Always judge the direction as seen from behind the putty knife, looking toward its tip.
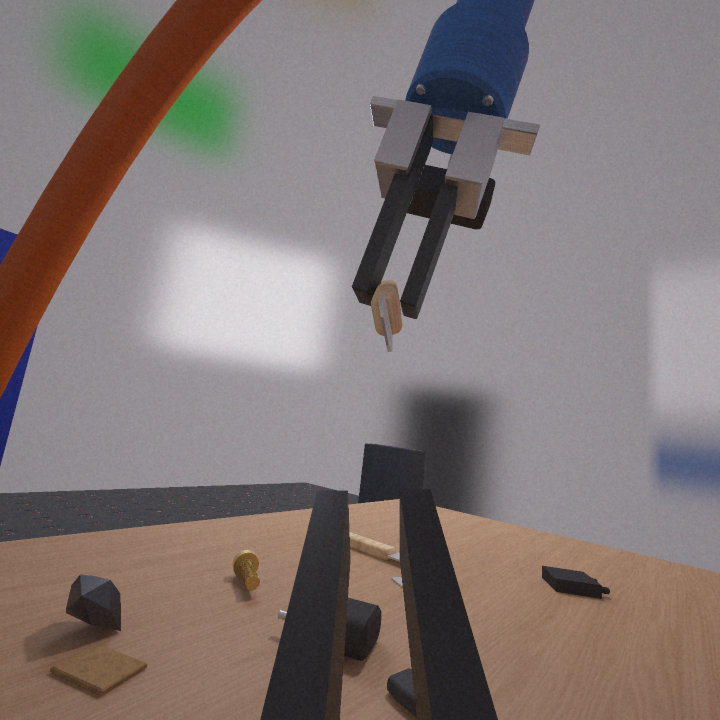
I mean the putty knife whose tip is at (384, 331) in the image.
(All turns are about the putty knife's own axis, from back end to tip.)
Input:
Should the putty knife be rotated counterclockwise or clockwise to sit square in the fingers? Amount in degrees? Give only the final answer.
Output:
Counterclockwise, 25°
